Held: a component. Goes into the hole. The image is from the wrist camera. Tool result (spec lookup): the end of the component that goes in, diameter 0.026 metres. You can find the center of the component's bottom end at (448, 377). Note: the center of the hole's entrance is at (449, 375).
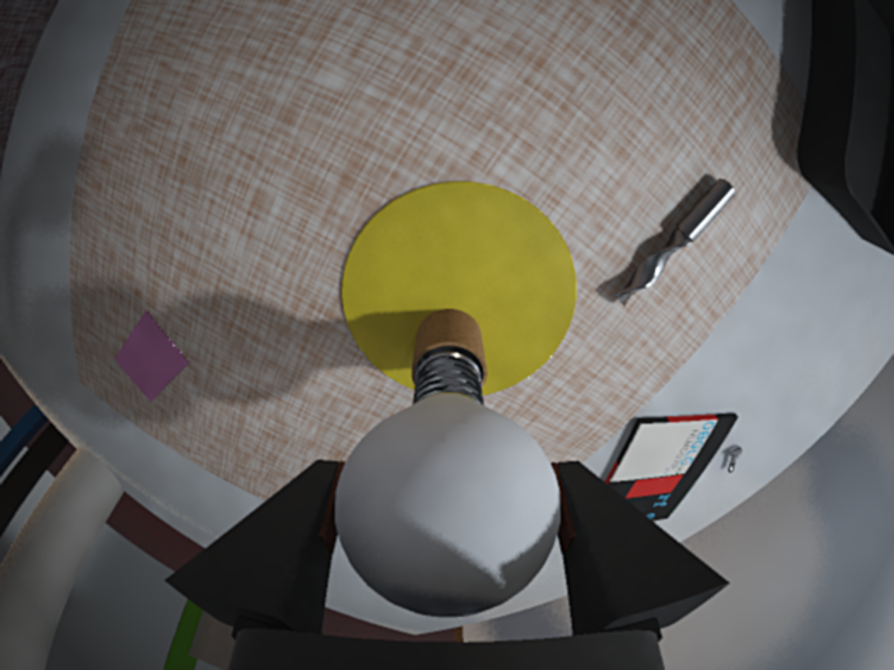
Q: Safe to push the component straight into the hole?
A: Yes. It's lined up and straight, so slide it straight in.
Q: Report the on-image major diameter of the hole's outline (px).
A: 69
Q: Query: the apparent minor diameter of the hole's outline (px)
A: 56
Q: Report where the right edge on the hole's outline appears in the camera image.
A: (483, 374)
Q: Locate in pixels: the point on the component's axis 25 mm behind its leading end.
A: (448, 421)
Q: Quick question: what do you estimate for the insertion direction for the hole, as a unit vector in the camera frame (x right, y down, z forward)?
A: [0.01, -0.49, 0.87]
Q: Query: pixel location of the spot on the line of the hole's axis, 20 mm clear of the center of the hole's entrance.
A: (449, 408)
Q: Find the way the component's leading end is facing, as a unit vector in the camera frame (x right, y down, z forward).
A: [0.01, -0.49, 0.87]
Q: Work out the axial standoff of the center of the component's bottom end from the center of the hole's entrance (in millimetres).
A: 1.8
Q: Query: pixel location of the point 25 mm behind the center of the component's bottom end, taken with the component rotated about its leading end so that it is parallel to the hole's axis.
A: (448, 421)
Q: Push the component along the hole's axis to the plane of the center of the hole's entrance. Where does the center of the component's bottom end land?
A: (448, 375)
